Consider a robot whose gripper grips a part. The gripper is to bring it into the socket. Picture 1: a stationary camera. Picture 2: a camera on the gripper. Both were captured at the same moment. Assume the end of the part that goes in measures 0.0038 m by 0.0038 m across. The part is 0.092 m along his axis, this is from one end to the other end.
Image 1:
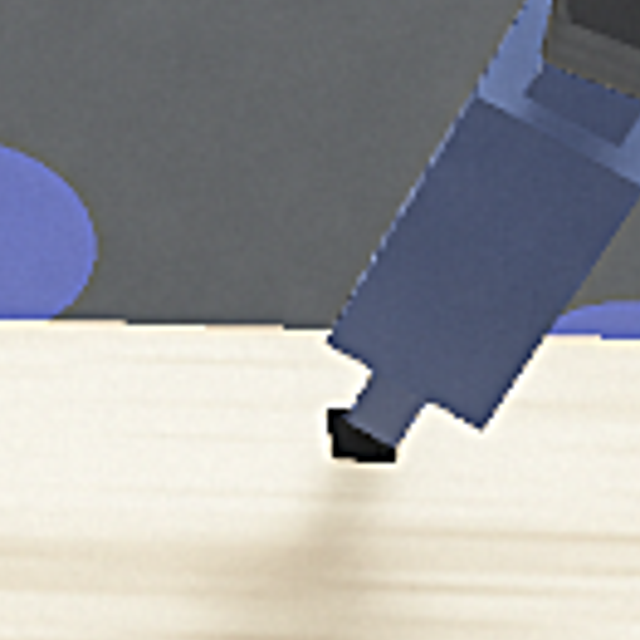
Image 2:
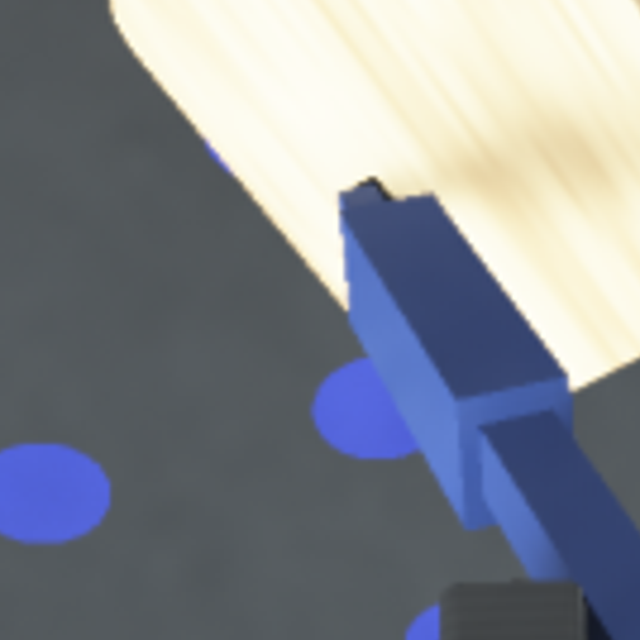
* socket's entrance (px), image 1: (362, 435)
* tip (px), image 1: (382, 412)
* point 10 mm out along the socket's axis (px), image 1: (385, 334)
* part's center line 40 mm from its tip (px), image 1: (551, 147)
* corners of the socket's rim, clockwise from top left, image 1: (324, 408), (392, 410), (400, 463), (331, 460)
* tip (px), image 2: (357, 204)
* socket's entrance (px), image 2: (367, 199)
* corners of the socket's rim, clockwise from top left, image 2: (336, 194), (375, 173), (399, 204), (360, 225)
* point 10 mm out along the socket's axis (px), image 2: (373, 262)
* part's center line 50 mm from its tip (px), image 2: (524, 463)
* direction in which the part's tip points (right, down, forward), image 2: [-0.31, -0.35, 0.89]
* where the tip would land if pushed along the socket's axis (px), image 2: (356, 194)
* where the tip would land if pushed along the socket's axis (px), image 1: (378, 428)
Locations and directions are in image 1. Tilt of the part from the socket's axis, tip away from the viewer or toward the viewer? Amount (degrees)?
away, 15 degrees
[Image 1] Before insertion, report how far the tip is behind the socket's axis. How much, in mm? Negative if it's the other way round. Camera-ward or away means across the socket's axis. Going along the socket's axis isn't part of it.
0.9
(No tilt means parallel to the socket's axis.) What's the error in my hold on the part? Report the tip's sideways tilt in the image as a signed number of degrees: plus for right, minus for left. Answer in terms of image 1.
-9°
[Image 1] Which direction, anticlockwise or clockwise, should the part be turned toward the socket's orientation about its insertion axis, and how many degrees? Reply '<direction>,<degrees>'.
anticlockwise,28
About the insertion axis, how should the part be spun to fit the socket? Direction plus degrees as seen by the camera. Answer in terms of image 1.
CCW 28°
